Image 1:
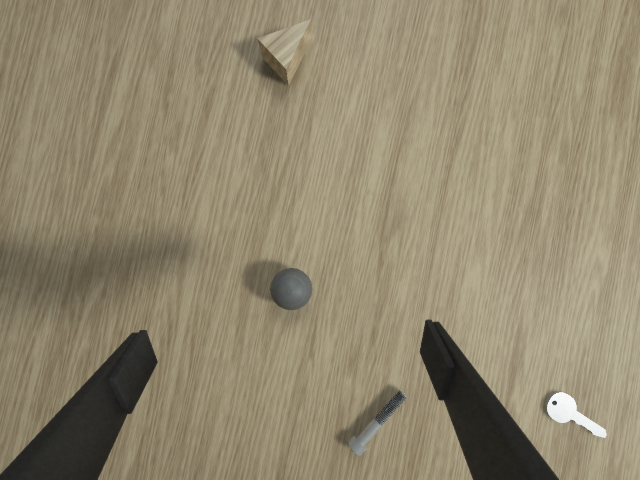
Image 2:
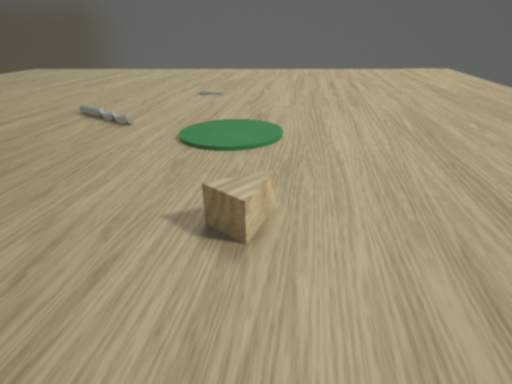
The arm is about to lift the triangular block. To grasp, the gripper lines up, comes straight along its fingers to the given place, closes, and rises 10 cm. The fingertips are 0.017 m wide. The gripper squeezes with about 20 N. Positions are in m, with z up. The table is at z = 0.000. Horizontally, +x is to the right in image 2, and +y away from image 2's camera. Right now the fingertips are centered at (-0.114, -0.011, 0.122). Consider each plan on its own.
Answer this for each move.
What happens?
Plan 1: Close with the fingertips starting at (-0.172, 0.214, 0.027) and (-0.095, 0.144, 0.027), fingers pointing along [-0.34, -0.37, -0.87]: It slips out as the fingers close.
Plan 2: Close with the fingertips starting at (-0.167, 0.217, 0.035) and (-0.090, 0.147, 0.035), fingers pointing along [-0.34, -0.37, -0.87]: The fingers miss it, and close on air.
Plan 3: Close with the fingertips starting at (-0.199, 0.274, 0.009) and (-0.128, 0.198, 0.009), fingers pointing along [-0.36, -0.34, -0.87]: The fingers miss it, and close on air.
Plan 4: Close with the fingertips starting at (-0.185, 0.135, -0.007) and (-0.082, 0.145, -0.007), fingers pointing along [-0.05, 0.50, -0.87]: A finger hits the table on the way in.
